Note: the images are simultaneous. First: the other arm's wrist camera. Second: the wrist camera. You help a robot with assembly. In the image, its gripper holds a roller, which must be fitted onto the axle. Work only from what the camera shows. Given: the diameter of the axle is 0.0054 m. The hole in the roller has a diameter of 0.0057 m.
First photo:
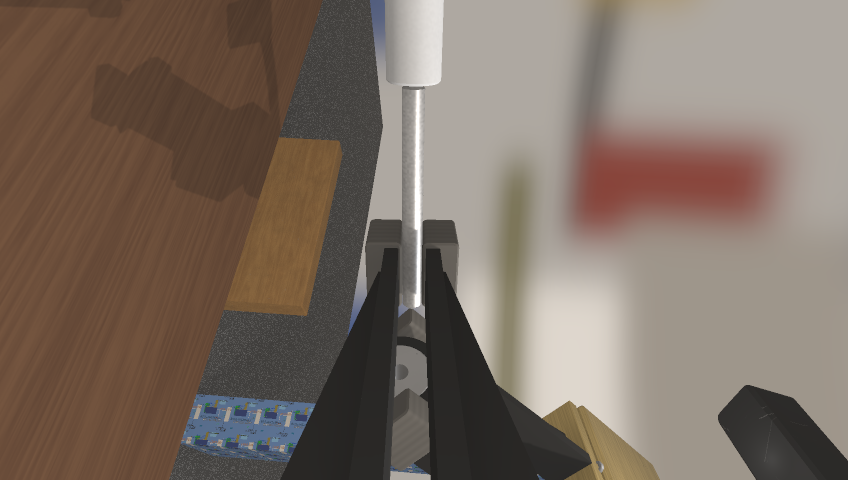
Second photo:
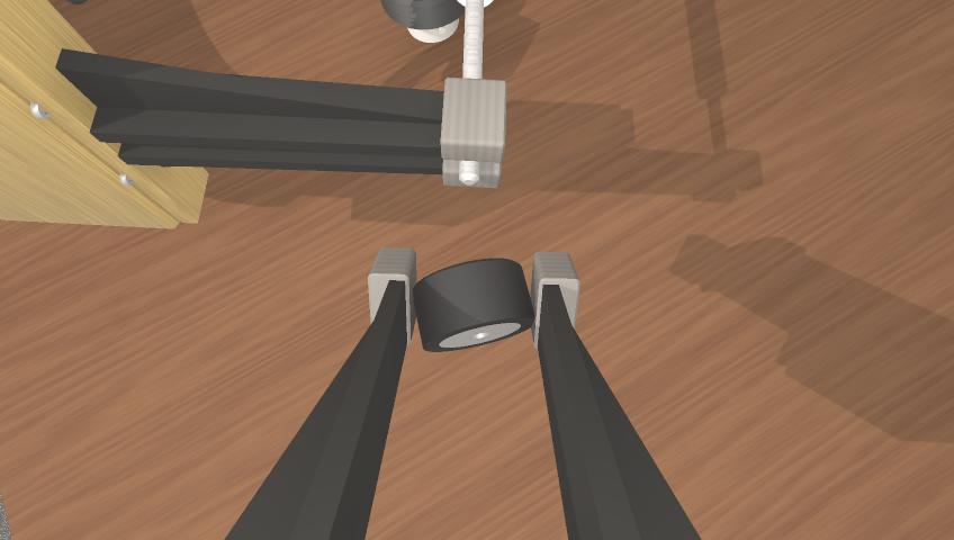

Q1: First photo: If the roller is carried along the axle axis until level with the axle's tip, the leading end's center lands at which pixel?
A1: (398, 305)
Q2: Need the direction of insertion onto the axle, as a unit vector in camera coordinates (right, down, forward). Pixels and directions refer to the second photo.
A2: [0.02, -0.95, 0.31]
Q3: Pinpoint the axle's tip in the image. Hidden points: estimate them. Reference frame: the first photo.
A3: (411, 305)
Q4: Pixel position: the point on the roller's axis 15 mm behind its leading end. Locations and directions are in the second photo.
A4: (480, 335)
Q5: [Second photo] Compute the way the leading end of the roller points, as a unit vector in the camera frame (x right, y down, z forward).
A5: [-0.23, -0.93, 0.30]
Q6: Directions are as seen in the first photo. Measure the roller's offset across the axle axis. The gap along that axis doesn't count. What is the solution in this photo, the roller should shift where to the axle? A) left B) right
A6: B
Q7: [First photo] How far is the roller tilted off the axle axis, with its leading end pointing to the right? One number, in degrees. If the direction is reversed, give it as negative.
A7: 0
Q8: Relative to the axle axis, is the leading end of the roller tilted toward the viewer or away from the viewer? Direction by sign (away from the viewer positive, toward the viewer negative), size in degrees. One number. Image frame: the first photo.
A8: -15
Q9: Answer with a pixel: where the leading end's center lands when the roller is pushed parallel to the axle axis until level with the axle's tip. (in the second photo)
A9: (469, 189)
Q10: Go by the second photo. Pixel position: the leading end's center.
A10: (466, 278)
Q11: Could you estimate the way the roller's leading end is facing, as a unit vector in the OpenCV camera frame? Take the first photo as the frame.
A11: [0.02, -0.75, -0.67]
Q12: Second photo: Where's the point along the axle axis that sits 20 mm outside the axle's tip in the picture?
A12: (466, 254)
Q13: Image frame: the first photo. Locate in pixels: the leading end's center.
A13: (399, 371)
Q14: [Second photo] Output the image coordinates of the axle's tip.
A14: (468, 182)
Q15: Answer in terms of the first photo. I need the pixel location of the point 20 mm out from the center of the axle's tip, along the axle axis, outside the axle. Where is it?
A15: (411, 359)
